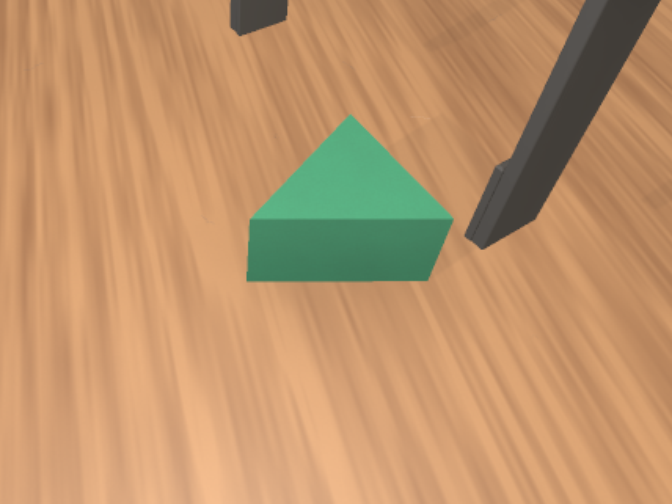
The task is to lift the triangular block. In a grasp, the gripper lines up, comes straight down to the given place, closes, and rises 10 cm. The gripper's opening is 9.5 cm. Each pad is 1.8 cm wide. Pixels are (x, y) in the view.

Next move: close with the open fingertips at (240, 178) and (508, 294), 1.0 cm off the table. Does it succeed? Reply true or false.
true
